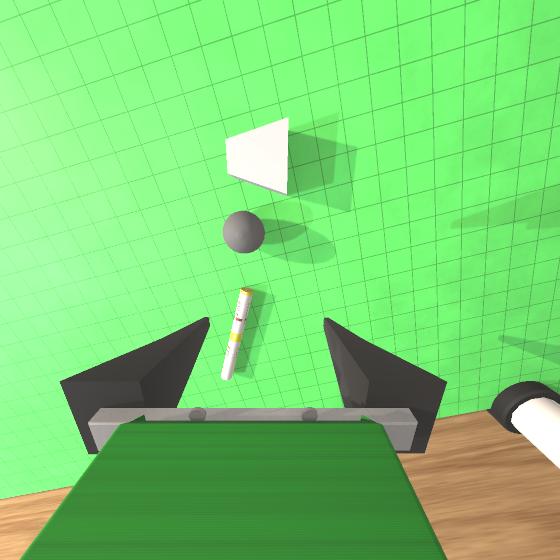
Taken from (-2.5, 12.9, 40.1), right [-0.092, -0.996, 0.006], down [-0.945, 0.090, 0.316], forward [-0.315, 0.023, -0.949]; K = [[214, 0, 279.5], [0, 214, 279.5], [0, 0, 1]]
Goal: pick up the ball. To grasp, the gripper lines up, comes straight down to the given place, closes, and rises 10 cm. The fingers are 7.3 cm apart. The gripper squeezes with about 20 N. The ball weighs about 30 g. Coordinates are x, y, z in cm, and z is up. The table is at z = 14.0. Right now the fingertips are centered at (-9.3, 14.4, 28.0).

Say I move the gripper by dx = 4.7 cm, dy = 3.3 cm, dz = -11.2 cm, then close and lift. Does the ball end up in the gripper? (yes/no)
yes

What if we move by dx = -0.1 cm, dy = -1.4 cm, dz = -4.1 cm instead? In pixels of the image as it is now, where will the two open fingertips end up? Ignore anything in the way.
(242, 296) and (330, 296)

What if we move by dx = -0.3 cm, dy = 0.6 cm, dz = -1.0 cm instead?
(206, 318) and (312, 318)
